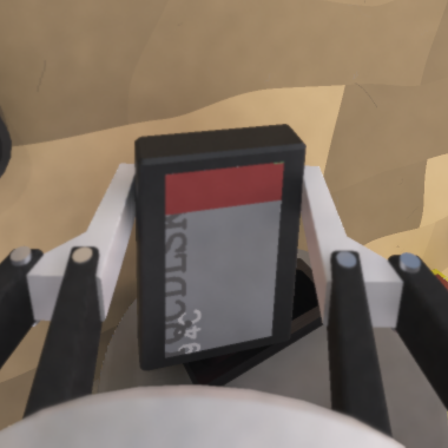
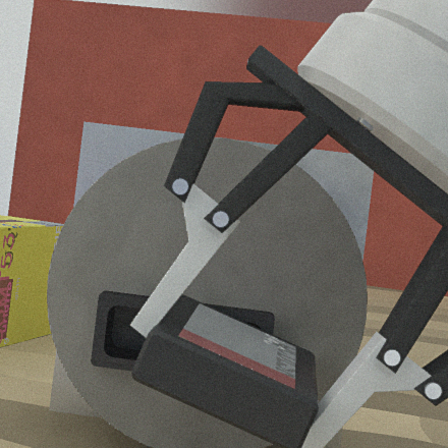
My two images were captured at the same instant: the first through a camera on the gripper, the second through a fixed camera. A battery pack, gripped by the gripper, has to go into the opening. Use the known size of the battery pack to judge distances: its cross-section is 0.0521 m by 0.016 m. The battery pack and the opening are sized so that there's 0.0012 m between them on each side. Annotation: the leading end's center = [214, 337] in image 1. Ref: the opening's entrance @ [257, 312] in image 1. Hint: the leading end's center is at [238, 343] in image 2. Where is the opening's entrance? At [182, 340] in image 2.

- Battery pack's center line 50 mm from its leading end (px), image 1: [218, 212]
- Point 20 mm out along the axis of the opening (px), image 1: [259, 269]
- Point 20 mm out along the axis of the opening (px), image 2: [178, 349]
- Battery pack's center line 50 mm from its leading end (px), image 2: [229, 372]
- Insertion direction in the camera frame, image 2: [0.07, 0.01, 1.00]
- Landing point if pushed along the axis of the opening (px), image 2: [239, 343]
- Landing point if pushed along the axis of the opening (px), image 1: [214, 340]

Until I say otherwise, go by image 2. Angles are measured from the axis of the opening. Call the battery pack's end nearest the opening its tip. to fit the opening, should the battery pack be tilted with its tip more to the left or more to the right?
left

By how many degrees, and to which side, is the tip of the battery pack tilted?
2.2° to the right

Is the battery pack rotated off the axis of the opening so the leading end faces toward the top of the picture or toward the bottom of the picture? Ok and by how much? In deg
Up, 1.3 deg

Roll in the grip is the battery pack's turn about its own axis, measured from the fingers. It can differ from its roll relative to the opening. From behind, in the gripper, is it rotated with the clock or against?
against

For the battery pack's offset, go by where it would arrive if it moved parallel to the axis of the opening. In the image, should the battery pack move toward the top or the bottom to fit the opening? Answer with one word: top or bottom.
top

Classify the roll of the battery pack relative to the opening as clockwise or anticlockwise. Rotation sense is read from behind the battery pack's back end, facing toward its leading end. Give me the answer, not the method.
Clockwise

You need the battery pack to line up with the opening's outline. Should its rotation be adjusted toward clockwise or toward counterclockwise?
It should be adjusted toward counterclockwise.
